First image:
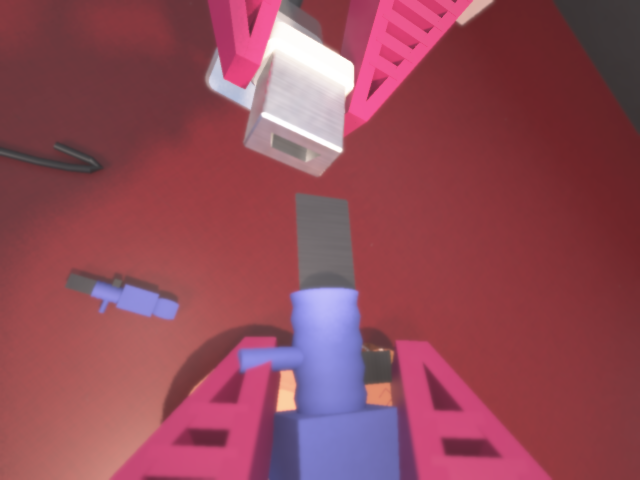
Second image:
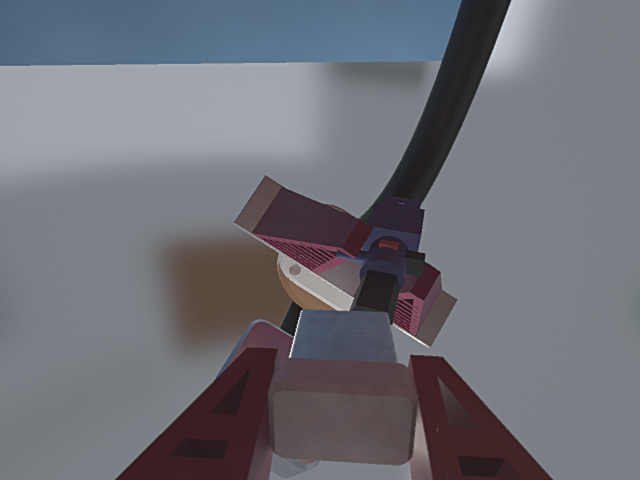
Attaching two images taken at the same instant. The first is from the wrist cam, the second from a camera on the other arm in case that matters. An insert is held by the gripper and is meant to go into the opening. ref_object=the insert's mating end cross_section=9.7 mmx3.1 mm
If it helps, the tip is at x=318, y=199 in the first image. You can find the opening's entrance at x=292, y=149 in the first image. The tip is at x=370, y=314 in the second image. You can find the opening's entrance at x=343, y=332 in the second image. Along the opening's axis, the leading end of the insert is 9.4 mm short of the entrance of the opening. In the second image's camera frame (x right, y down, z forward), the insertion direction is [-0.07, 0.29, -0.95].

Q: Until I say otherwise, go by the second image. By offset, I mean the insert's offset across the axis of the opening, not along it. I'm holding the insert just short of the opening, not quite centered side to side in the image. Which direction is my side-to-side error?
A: Rightward.
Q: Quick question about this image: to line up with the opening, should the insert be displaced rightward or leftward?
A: It should be displaced leftward.
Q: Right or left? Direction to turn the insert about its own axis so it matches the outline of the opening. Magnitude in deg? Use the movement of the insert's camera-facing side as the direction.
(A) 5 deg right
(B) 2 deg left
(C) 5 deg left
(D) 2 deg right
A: C
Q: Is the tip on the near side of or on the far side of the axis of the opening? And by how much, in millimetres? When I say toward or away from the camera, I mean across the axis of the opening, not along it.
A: 1 mm to the far side
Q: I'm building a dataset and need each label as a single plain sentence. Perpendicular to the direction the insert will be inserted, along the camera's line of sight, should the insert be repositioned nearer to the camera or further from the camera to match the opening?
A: It should be repositioned nearer to the camera.
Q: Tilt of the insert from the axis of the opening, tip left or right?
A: left
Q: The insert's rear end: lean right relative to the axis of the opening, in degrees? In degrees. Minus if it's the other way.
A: 13
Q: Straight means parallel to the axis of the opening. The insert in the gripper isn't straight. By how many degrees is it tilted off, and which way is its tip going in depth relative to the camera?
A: 6°, tip away from the camera
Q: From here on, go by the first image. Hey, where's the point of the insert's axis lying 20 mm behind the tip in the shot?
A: x=325, y=318
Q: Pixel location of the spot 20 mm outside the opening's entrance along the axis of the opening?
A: x=279, y=247
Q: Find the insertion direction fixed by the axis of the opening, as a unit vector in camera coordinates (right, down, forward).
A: [0.07, -0.87, 0.50]
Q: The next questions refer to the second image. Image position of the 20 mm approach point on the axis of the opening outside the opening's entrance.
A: x=345, y=288
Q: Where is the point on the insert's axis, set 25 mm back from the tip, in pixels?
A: x=386, y=262
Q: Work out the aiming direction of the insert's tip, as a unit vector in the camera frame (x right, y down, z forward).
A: [-0.28, 0.39, -0.88]
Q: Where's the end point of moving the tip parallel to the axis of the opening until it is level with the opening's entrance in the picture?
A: x=373, y=338
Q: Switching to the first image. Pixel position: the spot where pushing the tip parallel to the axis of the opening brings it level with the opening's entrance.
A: x=321, y=158
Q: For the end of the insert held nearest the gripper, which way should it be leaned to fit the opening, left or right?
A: left
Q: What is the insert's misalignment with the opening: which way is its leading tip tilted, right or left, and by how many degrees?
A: Left, 8 degrees
